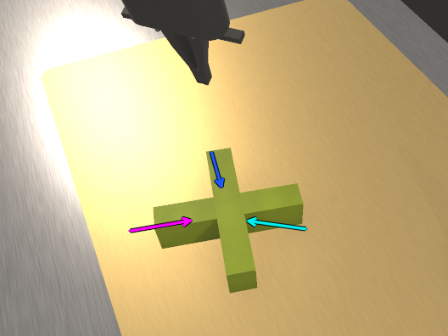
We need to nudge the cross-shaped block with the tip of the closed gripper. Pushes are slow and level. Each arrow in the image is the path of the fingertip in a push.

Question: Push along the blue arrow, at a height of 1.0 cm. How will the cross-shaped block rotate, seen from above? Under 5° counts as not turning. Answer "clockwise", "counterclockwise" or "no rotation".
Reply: no rotation
